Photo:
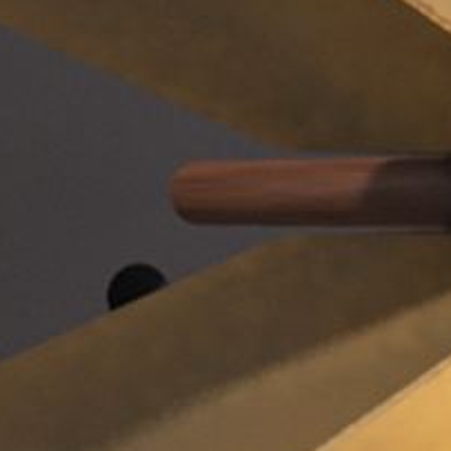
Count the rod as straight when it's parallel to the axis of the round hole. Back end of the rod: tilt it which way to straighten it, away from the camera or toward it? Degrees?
Toward the camera, 3.7°
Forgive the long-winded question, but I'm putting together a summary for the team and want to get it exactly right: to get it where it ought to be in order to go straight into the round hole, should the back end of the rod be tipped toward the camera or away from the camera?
Toward
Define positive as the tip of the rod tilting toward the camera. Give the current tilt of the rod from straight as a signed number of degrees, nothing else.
3.7
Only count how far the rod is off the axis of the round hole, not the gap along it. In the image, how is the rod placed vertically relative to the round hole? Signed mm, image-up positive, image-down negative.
+7 mm
